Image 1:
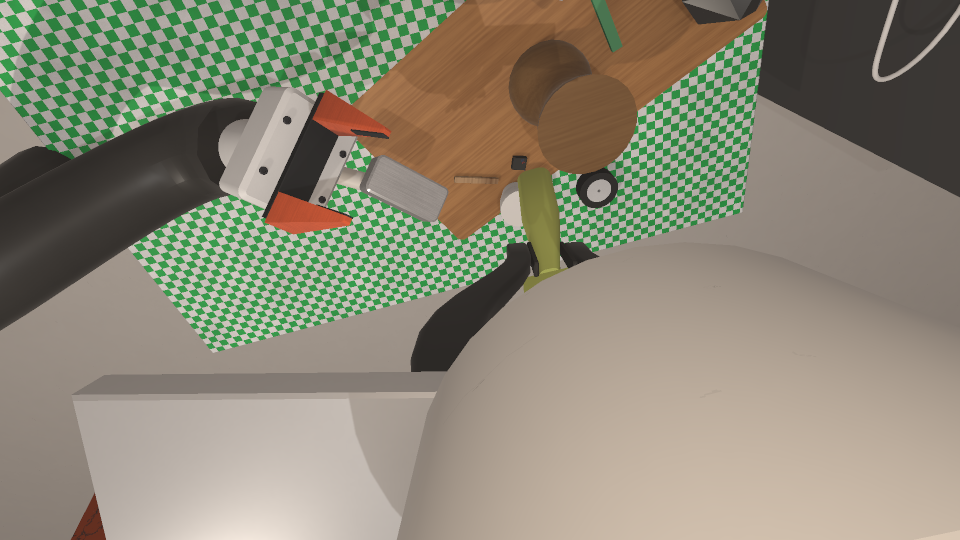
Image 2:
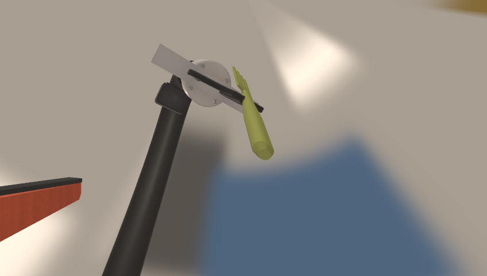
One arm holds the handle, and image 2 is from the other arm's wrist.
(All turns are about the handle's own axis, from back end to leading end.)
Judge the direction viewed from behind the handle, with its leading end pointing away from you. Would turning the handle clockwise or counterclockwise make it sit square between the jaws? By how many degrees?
16 degrees clockwise
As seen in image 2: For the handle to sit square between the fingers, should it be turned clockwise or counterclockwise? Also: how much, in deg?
16 degrees counterclockwise
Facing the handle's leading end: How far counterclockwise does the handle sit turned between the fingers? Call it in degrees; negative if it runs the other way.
-16
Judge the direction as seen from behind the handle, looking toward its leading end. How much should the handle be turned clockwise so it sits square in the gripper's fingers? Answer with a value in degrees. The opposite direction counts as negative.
+16
